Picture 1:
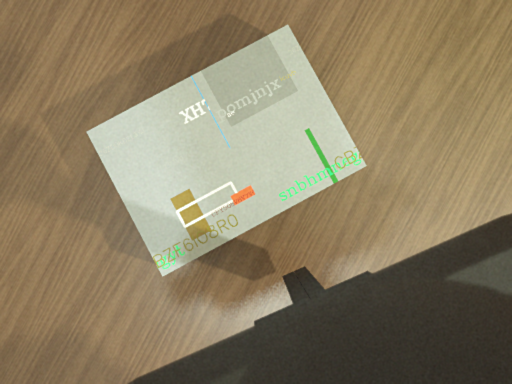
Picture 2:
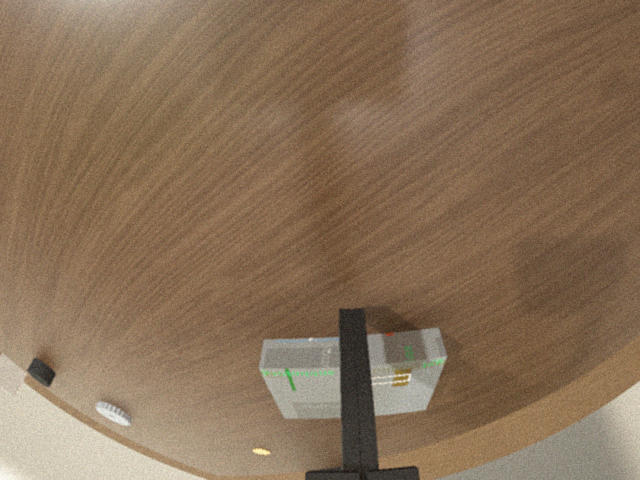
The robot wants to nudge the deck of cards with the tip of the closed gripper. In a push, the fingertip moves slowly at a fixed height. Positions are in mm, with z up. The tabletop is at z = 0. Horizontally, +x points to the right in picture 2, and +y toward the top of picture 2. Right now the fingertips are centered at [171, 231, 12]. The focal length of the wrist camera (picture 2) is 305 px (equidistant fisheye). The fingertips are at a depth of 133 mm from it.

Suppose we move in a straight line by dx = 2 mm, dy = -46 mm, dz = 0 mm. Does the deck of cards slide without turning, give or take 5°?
Yes.

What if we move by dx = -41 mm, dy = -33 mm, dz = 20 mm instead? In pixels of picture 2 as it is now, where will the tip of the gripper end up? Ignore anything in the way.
[264, 386]

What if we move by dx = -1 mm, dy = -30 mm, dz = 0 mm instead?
[345, 352]

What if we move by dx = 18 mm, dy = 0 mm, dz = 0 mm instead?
[389, 315]
